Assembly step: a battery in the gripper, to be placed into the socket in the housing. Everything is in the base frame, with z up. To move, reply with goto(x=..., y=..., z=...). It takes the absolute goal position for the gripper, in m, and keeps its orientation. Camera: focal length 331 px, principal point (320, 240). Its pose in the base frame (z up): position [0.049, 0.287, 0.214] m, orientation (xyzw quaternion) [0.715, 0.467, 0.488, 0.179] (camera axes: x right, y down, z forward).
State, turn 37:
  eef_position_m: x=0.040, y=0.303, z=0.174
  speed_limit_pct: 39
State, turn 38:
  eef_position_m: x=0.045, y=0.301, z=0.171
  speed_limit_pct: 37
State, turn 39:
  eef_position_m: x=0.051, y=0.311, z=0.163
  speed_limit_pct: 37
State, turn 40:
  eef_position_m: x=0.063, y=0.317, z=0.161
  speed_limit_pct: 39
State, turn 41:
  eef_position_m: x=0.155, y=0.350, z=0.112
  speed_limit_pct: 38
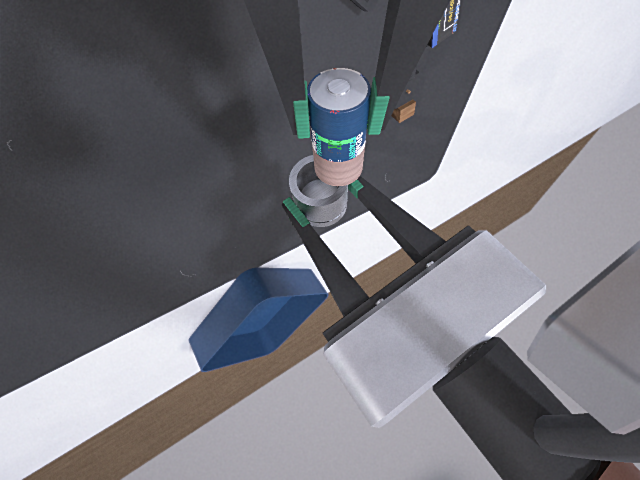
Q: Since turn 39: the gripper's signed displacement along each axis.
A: x=0.104, y=0.039, z=-0.051
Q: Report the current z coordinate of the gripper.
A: 0.112
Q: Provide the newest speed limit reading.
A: 38%
